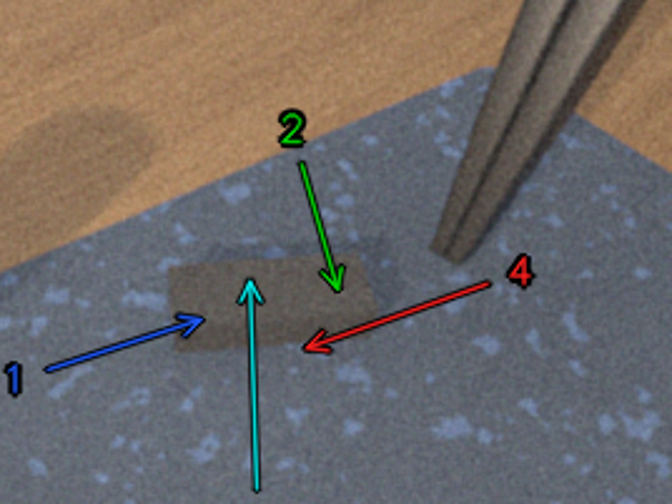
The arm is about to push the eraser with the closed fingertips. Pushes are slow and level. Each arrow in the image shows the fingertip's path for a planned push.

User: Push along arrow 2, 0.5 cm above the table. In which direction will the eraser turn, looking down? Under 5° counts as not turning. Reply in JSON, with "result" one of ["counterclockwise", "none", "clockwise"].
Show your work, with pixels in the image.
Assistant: The push goes from (301, 163) to (337, 288).
In the image, it goes mostly down.
The center of mass is at (269, 301).
The push's line passes right of the center of mass.
Pushing down, right of the center of mass, turns it clockwise.
Answer: {"result": "clockwise"}
